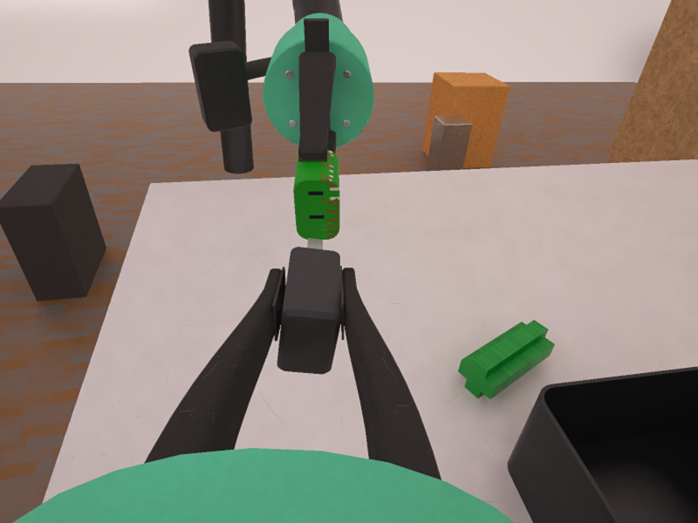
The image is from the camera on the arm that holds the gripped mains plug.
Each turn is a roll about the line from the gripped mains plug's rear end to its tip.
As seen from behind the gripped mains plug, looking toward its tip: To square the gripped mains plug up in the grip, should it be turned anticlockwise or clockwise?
anticlockwise

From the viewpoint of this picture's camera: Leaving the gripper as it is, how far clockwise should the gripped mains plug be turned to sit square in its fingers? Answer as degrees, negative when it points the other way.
-9

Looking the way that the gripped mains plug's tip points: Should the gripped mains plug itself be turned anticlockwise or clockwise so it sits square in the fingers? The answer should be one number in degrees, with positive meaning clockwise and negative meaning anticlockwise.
-9

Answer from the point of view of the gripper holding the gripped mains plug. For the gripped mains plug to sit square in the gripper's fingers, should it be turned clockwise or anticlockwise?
anticlockwise
